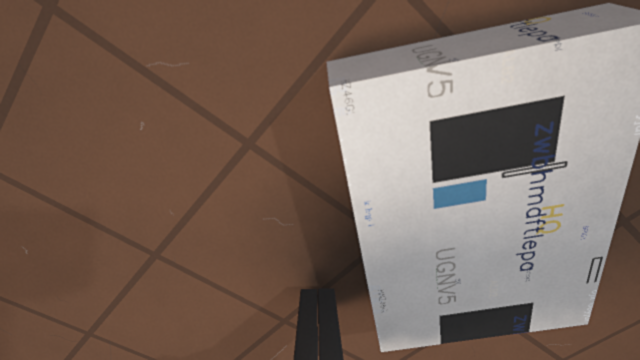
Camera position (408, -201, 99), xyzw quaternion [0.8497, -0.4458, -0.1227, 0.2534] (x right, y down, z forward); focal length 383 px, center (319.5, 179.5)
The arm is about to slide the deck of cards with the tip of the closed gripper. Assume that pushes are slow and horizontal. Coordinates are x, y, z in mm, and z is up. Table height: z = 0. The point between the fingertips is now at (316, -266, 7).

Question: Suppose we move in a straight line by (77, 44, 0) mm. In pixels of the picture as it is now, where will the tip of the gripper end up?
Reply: (349, 60)

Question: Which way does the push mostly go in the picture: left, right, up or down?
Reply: up

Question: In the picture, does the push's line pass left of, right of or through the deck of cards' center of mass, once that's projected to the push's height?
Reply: Left of it

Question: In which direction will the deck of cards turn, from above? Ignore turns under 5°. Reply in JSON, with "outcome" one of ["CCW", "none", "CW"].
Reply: {"outcome": "CW"}
